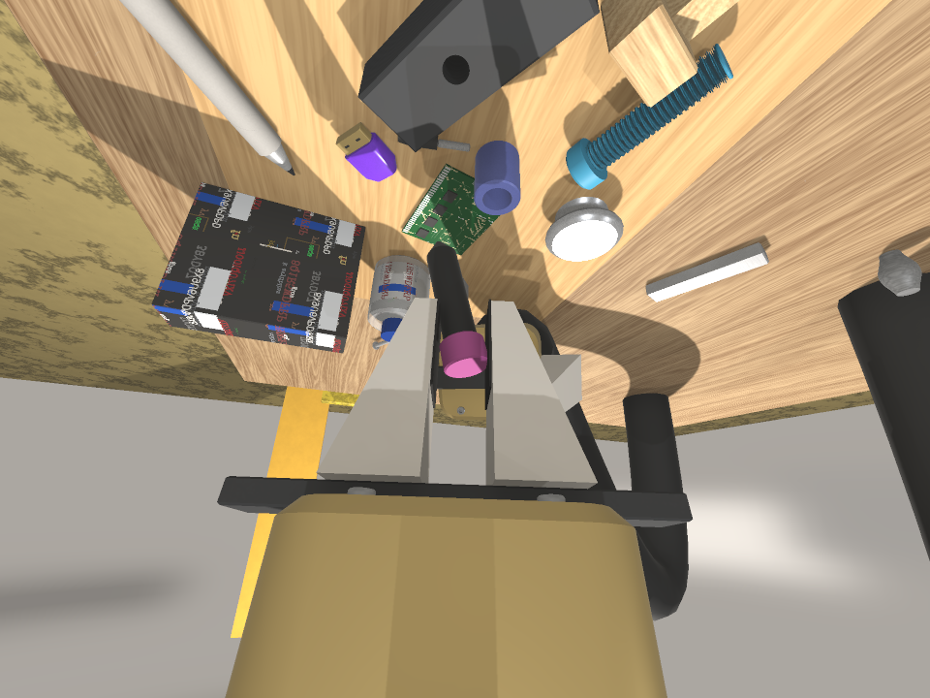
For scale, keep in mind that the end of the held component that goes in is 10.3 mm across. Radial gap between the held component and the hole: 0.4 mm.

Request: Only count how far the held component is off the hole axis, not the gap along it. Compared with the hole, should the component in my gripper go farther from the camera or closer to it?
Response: It should go closer to the camera.
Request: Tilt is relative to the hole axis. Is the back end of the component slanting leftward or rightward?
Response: It slants rightward.
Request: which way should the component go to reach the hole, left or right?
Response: right
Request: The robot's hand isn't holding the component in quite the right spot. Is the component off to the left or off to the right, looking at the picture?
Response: It's off to the left.
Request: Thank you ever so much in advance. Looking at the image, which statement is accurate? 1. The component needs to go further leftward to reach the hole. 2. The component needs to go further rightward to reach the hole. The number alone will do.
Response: 2
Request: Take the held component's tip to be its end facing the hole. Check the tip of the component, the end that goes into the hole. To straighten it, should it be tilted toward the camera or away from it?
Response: Toward the camera
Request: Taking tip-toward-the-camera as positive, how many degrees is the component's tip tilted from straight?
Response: -7.3 degrees
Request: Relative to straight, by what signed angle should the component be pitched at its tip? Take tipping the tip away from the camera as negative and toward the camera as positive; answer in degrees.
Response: +7.3°
